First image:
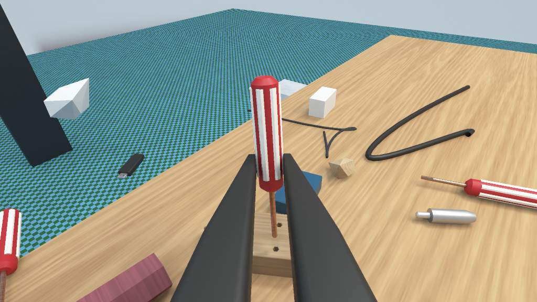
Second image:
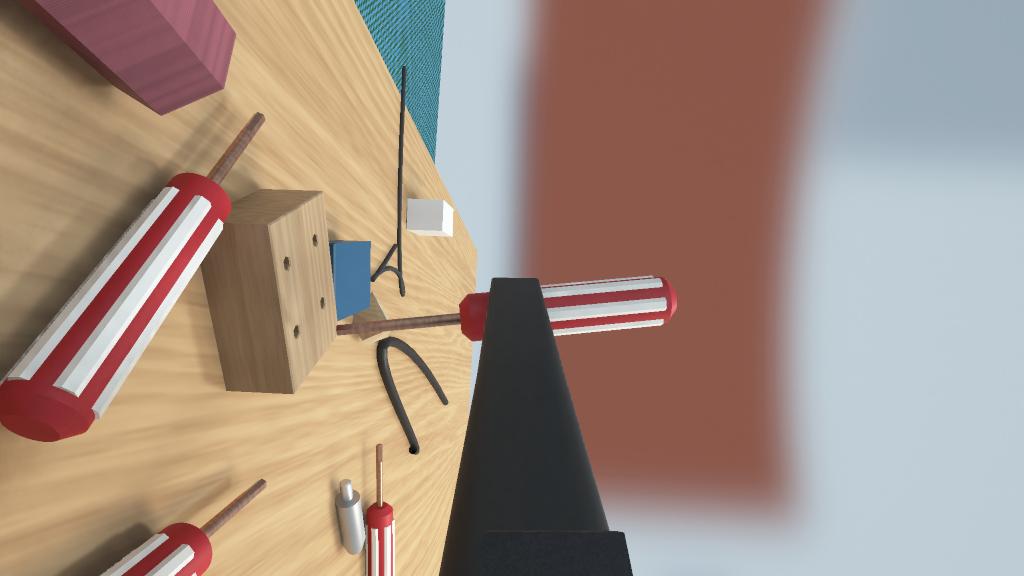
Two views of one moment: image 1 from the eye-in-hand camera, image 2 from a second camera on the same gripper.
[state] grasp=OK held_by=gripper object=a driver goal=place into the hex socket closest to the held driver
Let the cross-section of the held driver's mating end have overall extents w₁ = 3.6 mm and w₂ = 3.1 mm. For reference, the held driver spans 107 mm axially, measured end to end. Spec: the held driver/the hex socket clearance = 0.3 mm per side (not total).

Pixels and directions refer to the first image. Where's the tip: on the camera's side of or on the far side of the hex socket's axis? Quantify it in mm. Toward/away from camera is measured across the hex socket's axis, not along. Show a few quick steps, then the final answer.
The first image: tip at [274, 236], hex socket at [275, 248]
The second image: tip at [337, 330], hex socket at [297, 331]
Let g be the gap along the axis, d the offset away from the first image's camera, and s the offset to the right in the first image
s ≈ -0.5 mm
In the first image it looks 8.0 mm out along the axis: 0.6 g + 0.8 d = 8.0
In the second image it looks 11.5 mm out along the axis: 0.92 g + 0.32 d + 0.23 s = 11.5
Solving: g = 12.4 mm, d = 0.7 mm
=> far side, 0.7 mm
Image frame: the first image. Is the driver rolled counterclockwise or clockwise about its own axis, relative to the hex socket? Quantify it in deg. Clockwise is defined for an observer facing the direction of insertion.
Unclear from this view: somewhere between 2° clockwise and 28° counterclockwise. A closer look or another angle would help.
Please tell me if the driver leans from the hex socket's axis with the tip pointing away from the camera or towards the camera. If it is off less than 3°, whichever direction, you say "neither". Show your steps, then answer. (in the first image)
If it were straight, the driver would be seen about 39° from end-on
It's seen about 50° from end-on
Its rear end leans 50 - 39 = 11° away from the camera, so its tip points towards the camera
=> towards
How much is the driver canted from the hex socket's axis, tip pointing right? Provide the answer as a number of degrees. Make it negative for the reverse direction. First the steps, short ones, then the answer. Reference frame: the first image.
Tip at [274, 236]
50 mm back along its center line: [270, 171]
If it were straight, that would be at [273, 180]
The difference has a component of 2.8 px left
At about 1.67 px/mm, that's 2.8 / 1.67 = 1.7 mm
Its rear end leans asin(1.7 / 50) = 2° that way, so its tip points right
=> 2
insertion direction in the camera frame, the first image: [0.03, 0.82, 0.57]
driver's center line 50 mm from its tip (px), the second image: [498, 315]
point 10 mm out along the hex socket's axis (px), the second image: [329, 332]
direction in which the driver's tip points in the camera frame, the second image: [-0.99, 0.09, -0.11]
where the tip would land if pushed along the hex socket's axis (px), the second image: [297, 328]
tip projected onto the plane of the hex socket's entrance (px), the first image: [275, 247]
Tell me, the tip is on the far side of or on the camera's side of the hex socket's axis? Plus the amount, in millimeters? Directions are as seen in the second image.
far side, 0.4 mm
